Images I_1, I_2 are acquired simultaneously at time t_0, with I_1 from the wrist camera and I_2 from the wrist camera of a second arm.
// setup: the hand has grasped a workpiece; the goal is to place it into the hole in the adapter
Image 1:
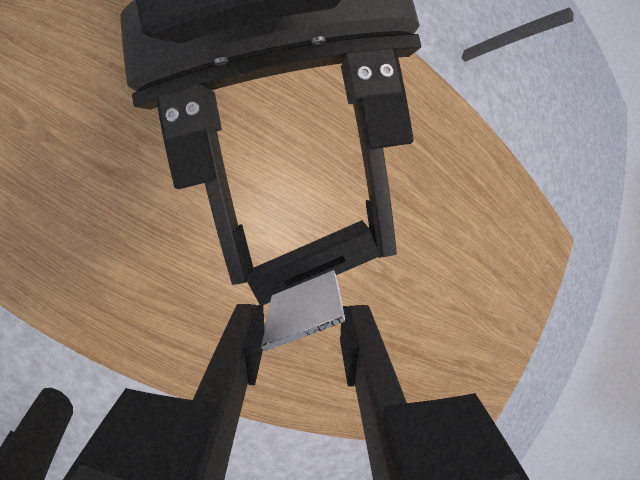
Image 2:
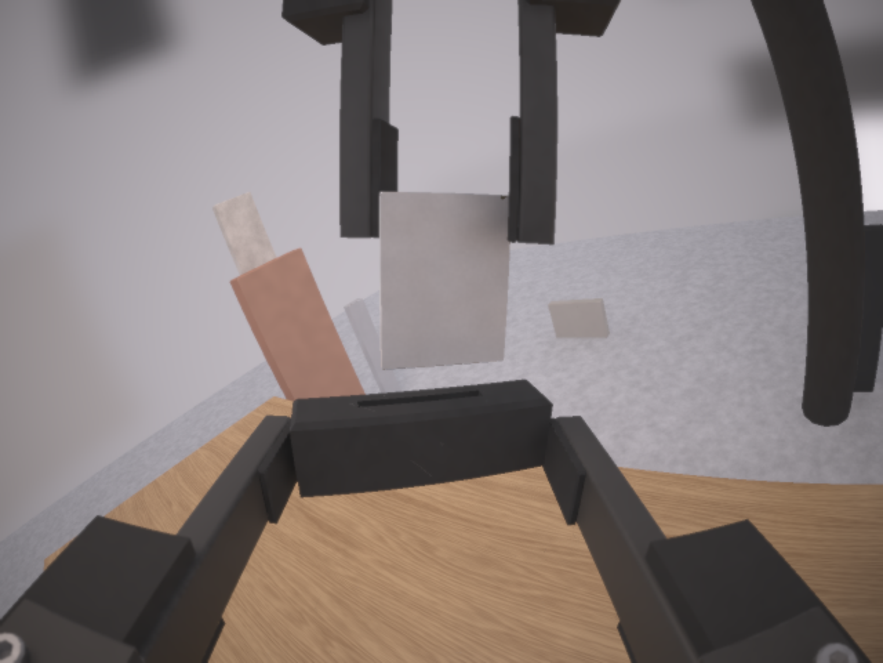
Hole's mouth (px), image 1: (314, 271)
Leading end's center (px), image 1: (303, 285)
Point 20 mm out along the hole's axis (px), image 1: (315, 294)
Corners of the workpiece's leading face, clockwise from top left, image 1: (272, 295), (333, 269), (335, 274), (274, 299)
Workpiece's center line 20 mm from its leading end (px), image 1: (302, 312)
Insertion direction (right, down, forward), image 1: [0.00, -0.23, 0.97]
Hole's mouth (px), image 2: (421, 398)
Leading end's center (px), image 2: (443, 364)
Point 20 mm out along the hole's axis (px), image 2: (421, 297)
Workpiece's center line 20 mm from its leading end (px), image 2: (446, 259)
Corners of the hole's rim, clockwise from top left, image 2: (357, 401), (478, 390), (482, 395), (358, 407)
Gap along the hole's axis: 6.5 mm
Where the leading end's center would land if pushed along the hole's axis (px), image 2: (443, 394)
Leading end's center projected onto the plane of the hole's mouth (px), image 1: (303, 278)
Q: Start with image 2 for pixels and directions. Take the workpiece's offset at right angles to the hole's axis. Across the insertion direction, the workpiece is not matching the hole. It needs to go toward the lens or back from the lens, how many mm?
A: Toward the lens, 2.1 mm.
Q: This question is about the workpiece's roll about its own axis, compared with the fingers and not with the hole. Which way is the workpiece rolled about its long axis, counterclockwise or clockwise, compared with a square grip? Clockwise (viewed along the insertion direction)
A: Counterclockwise
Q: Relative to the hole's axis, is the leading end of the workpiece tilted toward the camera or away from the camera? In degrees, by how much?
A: 1 degree toward
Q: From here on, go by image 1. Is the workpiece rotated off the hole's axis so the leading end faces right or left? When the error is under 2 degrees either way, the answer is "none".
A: none
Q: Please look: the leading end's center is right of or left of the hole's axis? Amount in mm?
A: 3.9 mm left
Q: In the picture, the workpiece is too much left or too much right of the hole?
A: Too much left
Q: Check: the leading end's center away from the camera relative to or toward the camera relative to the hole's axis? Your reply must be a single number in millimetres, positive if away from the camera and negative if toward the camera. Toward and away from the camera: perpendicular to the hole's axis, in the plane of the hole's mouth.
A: +2.7
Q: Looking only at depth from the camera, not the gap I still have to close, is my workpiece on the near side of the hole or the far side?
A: It's on the far side.
